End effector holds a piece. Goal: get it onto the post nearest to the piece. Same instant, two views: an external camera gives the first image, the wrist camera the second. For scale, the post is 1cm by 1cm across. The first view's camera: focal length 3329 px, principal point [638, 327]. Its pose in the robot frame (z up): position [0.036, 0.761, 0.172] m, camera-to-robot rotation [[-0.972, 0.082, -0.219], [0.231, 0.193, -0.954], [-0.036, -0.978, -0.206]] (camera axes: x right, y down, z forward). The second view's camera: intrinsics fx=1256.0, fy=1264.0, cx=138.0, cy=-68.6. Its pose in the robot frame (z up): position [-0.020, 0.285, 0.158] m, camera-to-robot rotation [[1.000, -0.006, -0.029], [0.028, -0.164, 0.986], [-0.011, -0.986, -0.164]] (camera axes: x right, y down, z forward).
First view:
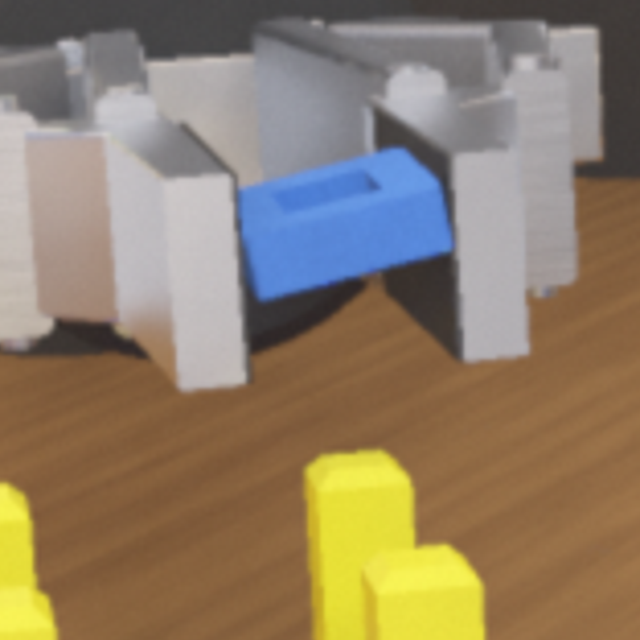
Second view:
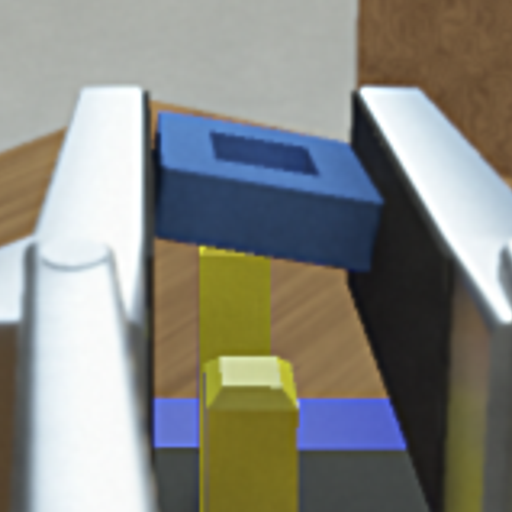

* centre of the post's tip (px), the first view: [356, 460]
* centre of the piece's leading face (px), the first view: [340, 253]
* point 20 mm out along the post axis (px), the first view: [346, 276]
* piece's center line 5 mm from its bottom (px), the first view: [329, 209]
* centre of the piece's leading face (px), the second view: [250, 219]
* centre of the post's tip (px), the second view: [250, 371]
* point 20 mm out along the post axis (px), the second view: [250, 201]
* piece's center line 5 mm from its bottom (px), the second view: [259, 172]
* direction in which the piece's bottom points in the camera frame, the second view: [-0.17, 0.98, 0.11]
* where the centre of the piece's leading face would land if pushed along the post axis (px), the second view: [249, 408]
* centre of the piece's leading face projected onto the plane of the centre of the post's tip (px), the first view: [350, 443]
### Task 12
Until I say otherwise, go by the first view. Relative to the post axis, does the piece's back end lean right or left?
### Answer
left
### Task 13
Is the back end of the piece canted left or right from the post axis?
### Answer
left
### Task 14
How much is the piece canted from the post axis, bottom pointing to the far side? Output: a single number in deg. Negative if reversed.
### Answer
4.9
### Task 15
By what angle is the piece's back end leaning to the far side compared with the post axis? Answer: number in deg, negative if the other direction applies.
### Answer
-4.9
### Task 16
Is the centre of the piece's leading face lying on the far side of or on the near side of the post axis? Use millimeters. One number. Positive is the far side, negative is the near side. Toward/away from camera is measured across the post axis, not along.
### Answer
7.7
